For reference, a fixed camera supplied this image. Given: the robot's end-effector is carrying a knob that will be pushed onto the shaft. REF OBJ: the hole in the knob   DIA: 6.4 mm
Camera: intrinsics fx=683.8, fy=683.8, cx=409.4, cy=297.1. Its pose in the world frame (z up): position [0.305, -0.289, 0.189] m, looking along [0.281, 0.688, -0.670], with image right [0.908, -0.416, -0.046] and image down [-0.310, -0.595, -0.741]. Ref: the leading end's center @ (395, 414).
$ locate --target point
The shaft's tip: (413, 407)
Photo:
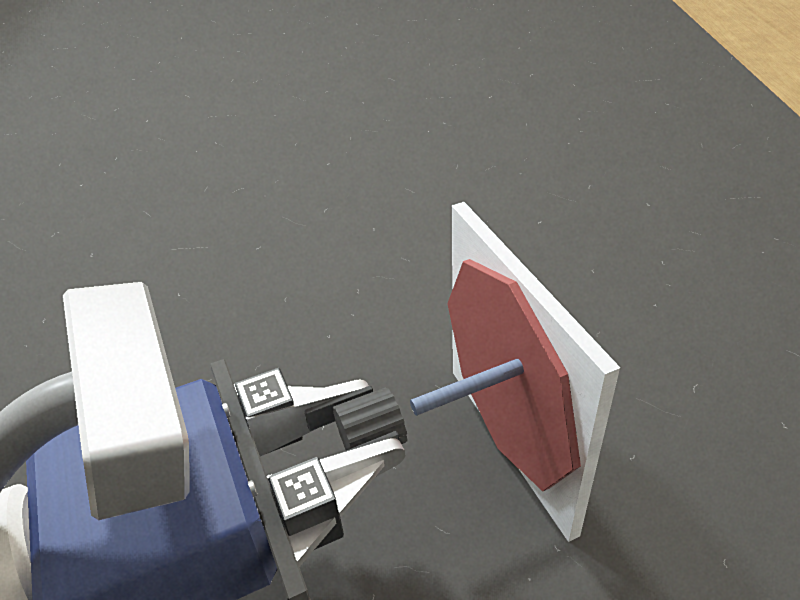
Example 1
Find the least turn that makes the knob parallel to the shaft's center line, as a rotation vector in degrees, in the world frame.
[0, 1, 1]

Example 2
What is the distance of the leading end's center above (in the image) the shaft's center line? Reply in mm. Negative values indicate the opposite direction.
0

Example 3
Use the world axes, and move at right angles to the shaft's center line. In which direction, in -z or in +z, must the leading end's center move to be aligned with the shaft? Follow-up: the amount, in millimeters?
0 mm

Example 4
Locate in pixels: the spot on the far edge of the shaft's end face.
(411, 408)

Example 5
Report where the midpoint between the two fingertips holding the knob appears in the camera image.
(385, 417)

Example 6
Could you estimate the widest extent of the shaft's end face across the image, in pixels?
17

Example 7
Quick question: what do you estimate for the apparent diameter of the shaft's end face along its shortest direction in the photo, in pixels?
4

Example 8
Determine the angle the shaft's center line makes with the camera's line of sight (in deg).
77

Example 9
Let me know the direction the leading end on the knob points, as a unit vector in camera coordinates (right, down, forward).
[0.91, -0.31, 0.26]

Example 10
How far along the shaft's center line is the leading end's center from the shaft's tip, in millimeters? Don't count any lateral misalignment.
7 mm

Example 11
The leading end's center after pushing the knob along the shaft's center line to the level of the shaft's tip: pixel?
(413, 407)

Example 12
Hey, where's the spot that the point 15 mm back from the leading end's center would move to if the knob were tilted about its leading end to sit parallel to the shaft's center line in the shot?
(357, 429)

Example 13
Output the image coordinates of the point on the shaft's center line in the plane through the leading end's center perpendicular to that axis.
(395, 414)
